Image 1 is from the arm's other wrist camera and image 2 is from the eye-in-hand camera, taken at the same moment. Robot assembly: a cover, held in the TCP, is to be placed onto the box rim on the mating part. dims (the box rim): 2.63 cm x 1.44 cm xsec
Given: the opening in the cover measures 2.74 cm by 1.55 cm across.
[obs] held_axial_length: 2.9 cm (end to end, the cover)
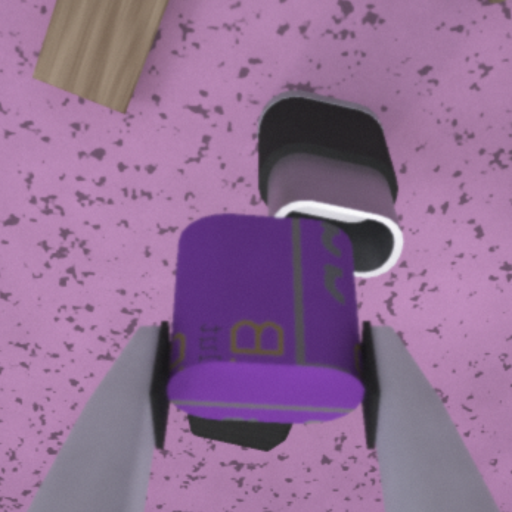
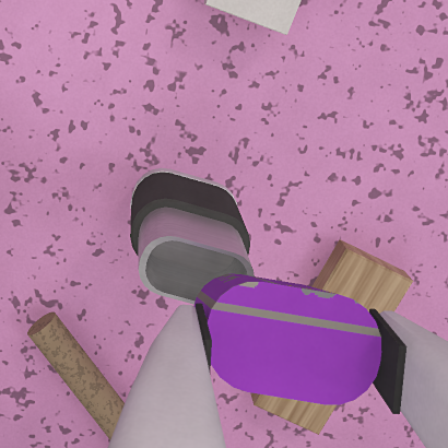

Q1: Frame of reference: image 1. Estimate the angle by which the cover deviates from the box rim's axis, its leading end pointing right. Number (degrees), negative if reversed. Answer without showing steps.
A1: 2

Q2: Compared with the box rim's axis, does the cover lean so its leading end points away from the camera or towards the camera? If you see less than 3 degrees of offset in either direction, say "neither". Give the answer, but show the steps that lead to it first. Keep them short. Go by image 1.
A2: Leading end at (265, 249)
20 mm back along its center line: (265, 345)
If it were straight, that would be at (265, 316)
The difference has a component of 33.4 px away from the camera
At about 4.93 px/mm, that's 33.4 / 4.93 = 6.8 mm
Its tail end leans asin(6.8 / 20) = 20° that way, so its leading end points towards the camera
So: towards

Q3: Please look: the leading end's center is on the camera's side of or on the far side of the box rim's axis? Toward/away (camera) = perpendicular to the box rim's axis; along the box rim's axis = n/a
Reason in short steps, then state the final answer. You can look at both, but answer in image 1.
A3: Image 1: leading end at (265, 249), box rim at (335, 240)
Image 2: leading end at (264, 324), box rim at (196, 274)
Let g be the gap along the axis, d the offset away from image 1's camera, and s the offset to the right in image 1
s ≈ -13.2 mm
In image 1 it looks -0.2 mm out along the axis: 0.53 g + 0.84 d + 0.06 s = -0.2
In image 2 it looks 12.7 mm out along the axis: 0.39 g - 0.91 d - 0.14 s = 12.7
Solving: g = 11.9 mm, d = -6.8 mm
So: camera's side

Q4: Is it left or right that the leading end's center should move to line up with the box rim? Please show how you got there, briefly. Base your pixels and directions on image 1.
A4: Leading end at (265, 249), box rim at (335, 240)
Gap along the axis ≈ 12.0 mm
Pushed straight on, it lands at (264, 215)
Its miss has a component of 68.9 px left
Scale that way ≈ 5.22 px/mm
Offset = 68.9 / 5.22 = 13.2 mm
So: right

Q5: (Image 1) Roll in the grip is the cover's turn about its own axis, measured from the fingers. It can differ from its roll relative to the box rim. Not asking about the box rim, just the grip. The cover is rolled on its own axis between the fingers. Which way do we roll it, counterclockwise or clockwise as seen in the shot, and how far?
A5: Counterclockwise, 7°

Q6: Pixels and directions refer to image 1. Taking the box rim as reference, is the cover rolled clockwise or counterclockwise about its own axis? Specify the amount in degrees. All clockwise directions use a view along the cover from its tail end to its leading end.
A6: counterclockwise, 7 degrees
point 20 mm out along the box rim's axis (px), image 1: (344, 300)
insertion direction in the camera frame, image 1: [-0.01, -0.53, 0.85]
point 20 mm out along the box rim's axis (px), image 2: (204, 313)
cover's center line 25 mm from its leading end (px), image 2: (288, 339)
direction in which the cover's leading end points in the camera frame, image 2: [-0.02, 0.13, 0.99]
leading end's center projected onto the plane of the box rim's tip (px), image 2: (255, 300)
